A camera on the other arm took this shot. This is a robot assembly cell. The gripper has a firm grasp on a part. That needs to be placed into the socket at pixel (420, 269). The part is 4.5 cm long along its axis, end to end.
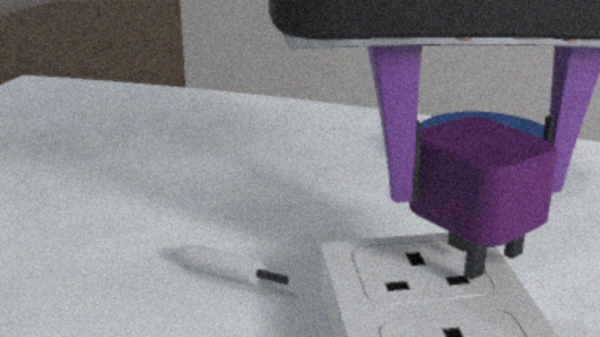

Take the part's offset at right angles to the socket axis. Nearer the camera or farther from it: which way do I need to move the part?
Nearer the camera.
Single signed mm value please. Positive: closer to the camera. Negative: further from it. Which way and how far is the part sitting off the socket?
-6
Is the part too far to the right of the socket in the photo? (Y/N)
Y
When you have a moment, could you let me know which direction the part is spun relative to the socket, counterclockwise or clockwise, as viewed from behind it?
Counterclockwise
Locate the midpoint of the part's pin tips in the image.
[474, 255]
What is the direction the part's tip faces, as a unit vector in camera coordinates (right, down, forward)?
[-0.02, 0.87, 0.50]
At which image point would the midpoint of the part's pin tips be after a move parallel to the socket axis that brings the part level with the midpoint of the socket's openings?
[473, 265]
